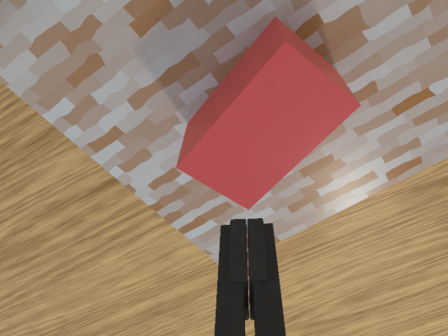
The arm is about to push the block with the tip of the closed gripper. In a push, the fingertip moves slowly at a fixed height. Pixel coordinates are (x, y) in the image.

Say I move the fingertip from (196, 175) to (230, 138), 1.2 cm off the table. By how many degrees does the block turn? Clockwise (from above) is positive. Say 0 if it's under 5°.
0
